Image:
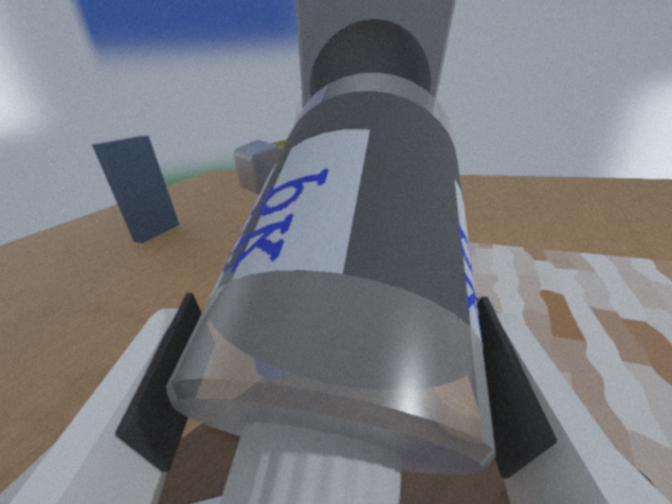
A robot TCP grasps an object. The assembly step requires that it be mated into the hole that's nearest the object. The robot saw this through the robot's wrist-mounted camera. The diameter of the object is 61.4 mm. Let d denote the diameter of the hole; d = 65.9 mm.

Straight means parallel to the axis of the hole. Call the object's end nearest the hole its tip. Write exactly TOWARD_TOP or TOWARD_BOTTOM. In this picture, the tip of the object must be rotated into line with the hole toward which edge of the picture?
TOWARD_BOTTOM

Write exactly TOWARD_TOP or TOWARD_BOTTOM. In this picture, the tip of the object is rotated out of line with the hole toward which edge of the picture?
TOWARD_TOP

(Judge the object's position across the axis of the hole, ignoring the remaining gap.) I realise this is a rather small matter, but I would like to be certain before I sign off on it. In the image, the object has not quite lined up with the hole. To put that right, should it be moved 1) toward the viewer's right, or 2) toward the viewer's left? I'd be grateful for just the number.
1

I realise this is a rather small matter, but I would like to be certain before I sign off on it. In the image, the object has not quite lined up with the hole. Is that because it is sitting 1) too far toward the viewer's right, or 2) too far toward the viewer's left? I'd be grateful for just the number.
2

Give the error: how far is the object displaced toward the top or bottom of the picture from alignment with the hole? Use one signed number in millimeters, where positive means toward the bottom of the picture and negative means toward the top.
+5.9 mm

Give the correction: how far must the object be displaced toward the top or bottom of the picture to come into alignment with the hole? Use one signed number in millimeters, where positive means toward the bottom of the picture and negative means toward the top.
-5.9 mm

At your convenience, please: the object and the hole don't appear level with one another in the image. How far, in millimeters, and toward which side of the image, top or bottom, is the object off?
Toward the bottom, 5.9 mm

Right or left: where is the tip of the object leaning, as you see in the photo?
right

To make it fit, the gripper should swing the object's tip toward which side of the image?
Left
